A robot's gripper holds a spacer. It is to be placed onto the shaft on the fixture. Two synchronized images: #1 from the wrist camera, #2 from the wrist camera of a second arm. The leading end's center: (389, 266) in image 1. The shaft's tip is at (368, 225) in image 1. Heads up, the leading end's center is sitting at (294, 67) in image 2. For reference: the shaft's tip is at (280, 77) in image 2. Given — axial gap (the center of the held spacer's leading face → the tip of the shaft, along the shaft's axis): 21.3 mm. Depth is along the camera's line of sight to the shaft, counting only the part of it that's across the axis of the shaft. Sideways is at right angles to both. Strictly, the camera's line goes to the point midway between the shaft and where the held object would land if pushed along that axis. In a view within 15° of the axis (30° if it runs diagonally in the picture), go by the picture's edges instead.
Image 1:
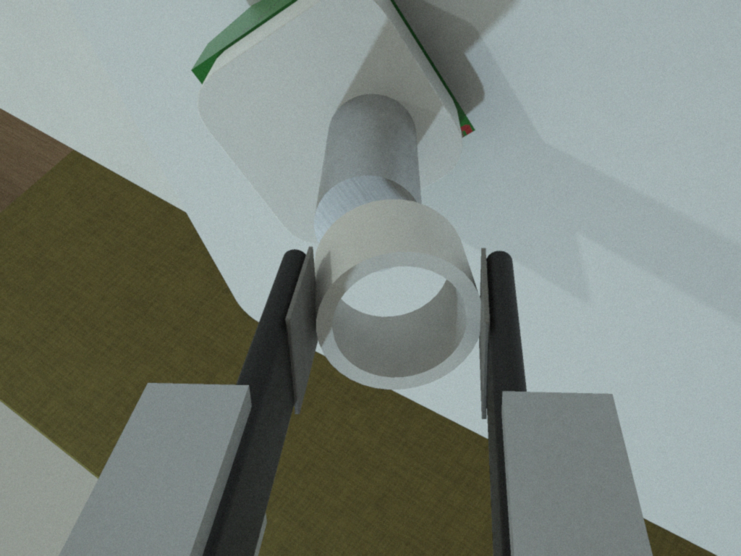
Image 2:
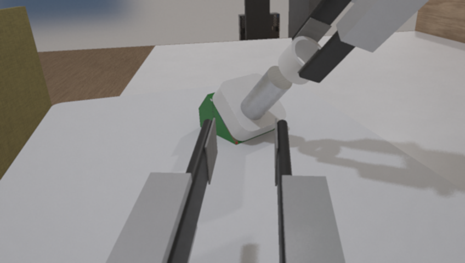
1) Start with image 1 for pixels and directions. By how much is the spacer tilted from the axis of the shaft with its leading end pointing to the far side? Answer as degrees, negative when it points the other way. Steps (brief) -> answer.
If it were straight, the spacer would be seen about 30° from end-on
It's seen about 32° from end-on
Its tail end leans 32 - 30 = 2° to the far side, so its leading end points to the near side
So: -2

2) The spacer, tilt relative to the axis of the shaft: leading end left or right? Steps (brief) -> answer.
Leading end at (389, 266)
20 mm back along its center line: (399, 319)
If it were straight, that would be at (389, 317)
The difference has a component of 9.7 px right
At about 5.14 px/mm, that's 9.7 / 5.14 = 1.9 mm
Its tail end leans asin(1.9 / 20) = 5° that way, so its leading end points left
So: Left

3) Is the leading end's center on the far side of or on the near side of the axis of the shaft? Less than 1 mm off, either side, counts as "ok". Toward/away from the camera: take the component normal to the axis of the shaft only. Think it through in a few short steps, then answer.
Image 1: leading end at (389, 266), shaft at (368, 225)
Image 2: leading end at (294, 67), shaft at (280, 77)
Let g be the gap along the axis, d the offset away from image 1's camera, and s the offset to the right in image 1
s ≈ 4.9 mm
In image 1 it looks 8.5 mm out along the axis: 0.46 g + 0.89 d - 0.02 s = 8.5
In image 2 it looks 13.9 mm out along the axis: 0.76 g - 0.36 d - 0.55 s = 13.9
Solving: g = 21.2 mm, d = -1.3 mm
So: Near side
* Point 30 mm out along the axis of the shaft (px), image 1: (365, 292)
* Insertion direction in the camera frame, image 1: [0.02, -0.51, 0.86]
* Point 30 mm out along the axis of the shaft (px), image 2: (298, 56)
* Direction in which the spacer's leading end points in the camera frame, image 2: [-0.38, 0.38, 0.85]
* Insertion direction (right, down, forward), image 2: [-0.40, 0.45, 0.79]
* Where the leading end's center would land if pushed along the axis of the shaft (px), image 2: (281, 82)
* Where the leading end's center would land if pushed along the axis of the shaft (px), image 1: (389, 221)
